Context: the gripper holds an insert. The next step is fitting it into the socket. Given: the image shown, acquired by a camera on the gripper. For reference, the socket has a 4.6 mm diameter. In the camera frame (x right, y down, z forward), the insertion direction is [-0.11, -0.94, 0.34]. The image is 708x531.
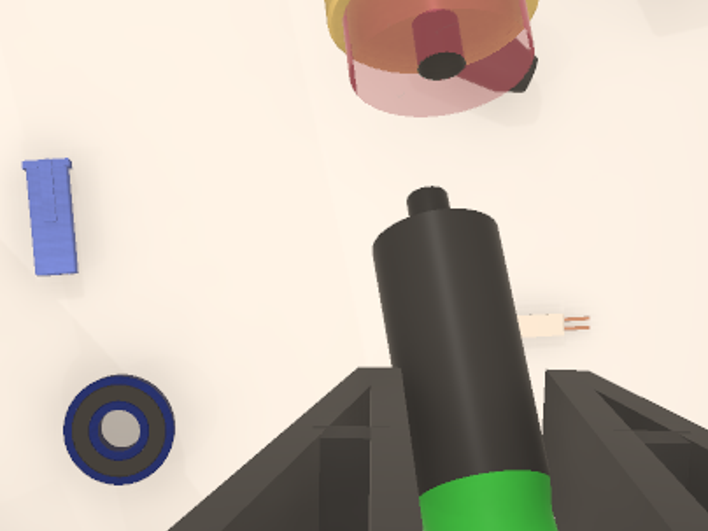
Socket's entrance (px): (441, 66)
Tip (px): (426, 196)
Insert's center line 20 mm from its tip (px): (462, 383)
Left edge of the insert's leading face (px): (406, 200)
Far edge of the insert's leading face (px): (428, 206)
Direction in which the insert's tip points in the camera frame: [-0.14, -0.92, 0.37]

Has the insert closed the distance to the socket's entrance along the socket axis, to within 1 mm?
No
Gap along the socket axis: 11 mm
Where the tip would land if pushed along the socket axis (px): (413, 103)
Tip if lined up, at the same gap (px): (456, 163)

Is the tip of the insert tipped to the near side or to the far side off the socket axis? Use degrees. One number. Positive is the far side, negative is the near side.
+2

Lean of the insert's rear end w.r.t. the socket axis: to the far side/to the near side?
Near side

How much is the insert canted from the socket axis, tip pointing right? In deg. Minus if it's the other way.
-2

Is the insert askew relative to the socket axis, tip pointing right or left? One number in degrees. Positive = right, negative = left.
-2

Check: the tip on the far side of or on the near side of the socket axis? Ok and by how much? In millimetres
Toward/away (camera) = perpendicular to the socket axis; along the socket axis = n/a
6 mm to the far side

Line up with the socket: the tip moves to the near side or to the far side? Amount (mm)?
6 mm to the near side
